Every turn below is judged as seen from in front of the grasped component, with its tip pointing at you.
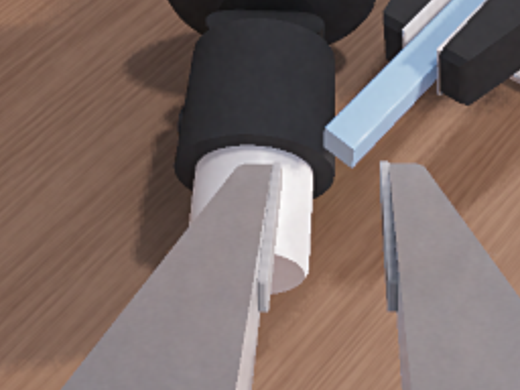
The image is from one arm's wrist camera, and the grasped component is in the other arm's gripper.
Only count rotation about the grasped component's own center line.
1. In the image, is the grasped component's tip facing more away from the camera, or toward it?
toward
